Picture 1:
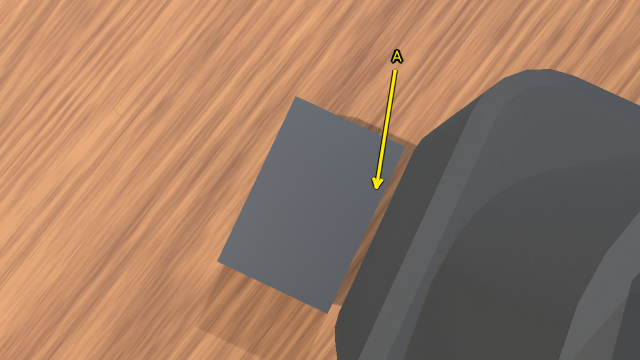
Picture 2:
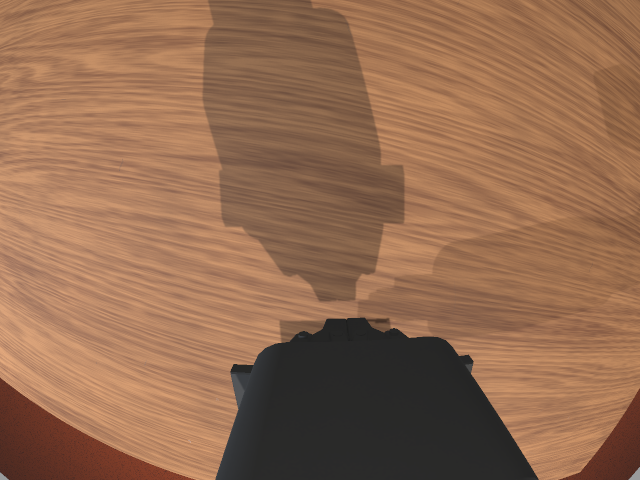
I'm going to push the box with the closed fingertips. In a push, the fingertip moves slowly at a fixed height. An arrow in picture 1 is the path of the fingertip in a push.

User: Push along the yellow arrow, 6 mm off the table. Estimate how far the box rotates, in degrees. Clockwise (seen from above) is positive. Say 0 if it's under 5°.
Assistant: 25
